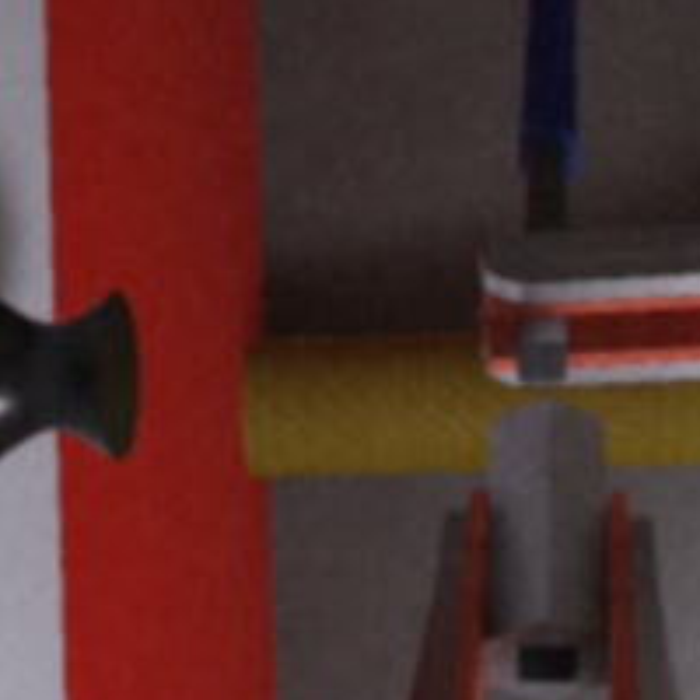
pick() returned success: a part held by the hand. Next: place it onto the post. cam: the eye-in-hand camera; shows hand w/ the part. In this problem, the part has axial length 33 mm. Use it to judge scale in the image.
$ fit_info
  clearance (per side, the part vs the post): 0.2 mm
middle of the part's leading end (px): (546, 437)
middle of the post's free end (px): (541, 362)
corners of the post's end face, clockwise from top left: (516, 341), (567, 341), (566, 383), (516, 382)
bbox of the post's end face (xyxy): [516, 341, 567, 383]
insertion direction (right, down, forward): [0.01, -0.57, 0.82]
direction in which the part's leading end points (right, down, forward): [-0.01, -0.70, 0.72]
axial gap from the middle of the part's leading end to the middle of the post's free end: 10.8 mm
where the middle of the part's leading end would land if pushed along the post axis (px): (547, 387)
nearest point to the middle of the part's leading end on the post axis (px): (540, 412)

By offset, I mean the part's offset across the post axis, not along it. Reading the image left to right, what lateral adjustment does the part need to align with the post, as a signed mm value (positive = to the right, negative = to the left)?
-0.9 mm

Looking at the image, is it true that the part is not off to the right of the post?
No

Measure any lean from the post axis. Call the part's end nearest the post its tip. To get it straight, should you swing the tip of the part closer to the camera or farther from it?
farther

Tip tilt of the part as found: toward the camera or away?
As found, the tip is tilted 9° toward the camera.

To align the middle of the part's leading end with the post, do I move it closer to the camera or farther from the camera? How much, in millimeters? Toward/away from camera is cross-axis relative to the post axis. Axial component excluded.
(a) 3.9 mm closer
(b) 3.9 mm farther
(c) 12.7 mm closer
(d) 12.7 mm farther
a

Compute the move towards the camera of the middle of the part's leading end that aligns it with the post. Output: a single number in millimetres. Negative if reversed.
+3.9
